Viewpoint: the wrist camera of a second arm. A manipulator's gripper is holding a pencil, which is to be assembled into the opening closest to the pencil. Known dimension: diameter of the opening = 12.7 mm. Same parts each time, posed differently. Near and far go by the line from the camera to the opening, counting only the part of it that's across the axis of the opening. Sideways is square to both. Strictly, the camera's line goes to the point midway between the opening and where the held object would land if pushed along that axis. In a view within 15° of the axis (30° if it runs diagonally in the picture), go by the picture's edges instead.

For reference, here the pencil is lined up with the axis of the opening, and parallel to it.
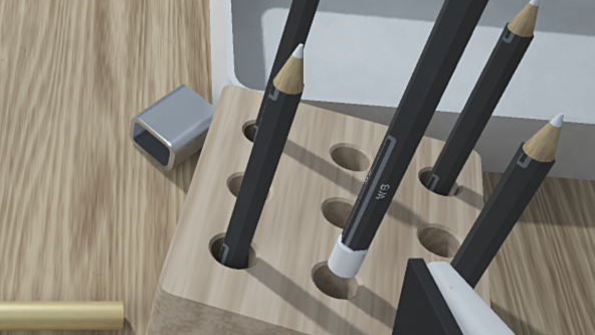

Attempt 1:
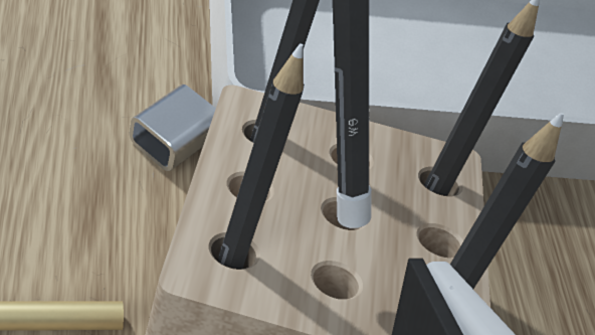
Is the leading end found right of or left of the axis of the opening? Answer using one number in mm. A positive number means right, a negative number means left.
-2
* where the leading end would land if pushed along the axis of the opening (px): (328, 277)
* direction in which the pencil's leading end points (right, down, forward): [0.19, 0.73, 0.65]
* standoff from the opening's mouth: 21 mm

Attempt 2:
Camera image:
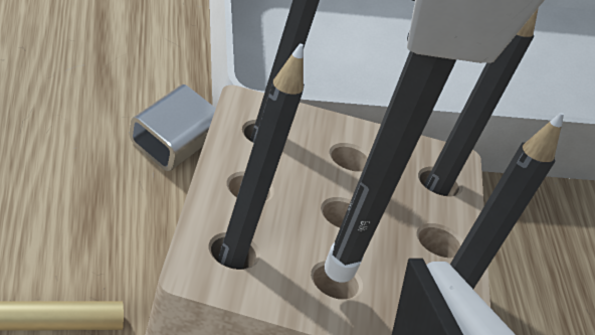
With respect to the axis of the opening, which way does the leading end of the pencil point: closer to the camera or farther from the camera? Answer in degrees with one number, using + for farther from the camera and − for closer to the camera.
20.9
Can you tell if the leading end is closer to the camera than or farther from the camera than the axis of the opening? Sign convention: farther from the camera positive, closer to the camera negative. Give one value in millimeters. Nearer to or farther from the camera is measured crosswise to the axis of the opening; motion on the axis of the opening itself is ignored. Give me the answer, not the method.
-5
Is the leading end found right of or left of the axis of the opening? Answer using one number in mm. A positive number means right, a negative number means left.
0
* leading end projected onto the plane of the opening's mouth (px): (330, 290)
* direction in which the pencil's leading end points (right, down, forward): [0.04, 0.44, 0.90]
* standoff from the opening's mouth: 8 mm

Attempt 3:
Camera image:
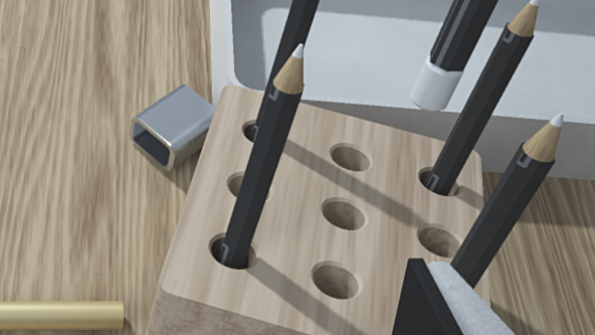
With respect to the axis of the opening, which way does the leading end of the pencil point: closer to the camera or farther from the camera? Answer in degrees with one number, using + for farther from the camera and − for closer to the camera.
-0.1
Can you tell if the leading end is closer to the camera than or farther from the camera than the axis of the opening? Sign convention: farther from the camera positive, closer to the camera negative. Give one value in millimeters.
-1
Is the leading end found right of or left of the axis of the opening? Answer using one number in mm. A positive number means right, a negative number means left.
2
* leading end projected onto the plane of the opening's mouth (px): (341, 284)
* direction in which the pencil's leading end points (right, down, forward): [-0.14, 0.69, 0.71]
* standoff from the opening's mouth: 59 mm

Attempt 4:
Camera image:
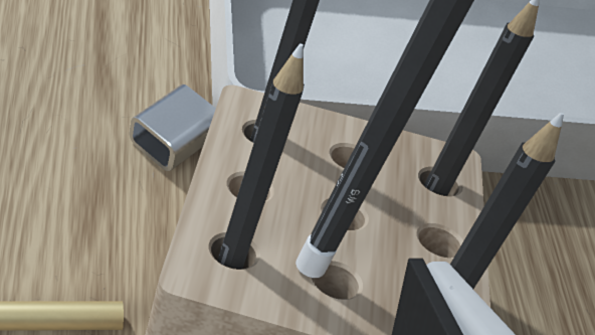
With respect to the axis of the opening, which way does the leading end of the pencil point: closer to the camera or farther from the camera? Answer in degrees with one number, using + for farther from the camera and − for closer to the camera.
0.2
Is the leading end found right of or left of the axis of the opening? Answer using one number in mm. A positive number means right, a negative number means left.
-8
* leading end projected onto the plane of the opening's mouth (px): (308, 269)
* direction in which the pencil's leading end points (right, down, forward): [-0.19, 0.66, 0.72]
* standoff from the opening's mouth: 0 mm

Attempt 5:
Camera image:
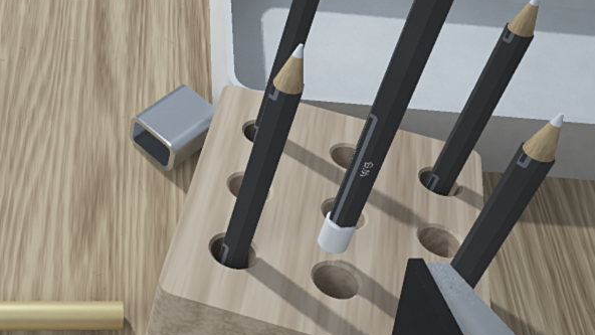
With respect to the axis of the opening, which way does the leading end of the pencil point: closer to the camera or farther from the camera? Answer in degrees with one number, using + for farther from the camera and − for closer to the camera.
2.3
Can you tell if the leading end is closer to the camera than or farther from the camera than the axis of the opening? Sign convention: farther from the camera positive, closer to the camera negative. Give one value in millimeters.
6
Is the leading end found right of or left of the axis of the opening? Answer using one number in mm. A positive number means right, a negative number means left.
-5
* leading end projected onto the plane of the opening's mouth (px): (325, 258)
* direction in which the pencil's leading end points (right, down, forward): [-0.11, 0.67, 0.73]
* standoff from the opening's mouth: 5 mm

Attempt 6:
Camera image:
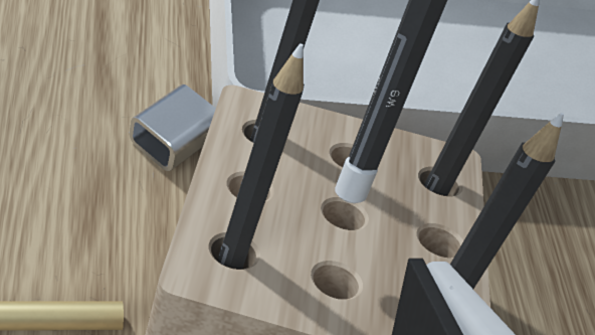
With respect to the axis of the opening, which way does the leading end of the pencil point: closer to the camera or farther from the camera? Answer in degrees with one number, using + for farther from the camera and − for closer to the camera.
-5.0
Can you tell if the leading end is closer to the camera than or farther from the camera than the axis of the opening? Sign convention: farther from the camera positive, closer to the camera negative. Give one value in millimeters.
6
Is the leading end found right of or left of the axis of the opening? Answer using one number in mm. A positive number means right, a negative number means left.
-6
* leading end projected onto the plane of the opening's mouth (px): (322, 258)
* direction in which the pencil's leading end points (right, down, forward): [-0.15, 0.75, 0.64]
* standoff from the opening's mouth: 23 mm

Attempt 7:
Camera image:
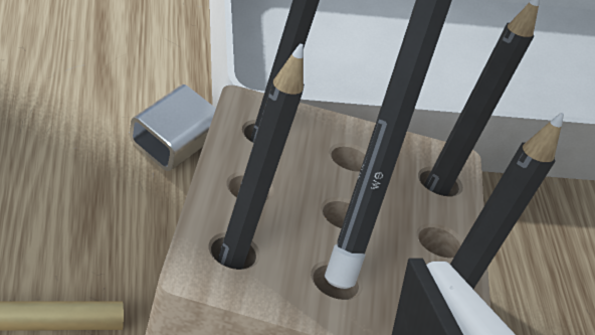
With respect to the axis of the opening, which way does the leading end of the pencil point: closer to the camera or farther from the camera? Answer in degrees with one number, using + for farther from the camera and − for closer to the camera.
-18.9
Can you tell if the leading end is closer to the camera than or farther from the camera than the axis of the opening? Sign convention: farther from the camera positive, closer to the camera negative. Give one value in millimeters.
-3
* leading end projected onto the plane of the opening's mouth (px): (336, 288)
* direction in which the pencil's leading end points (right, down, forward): [-0.19, 0.88, 0.43]
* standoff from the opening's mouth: 2 mm
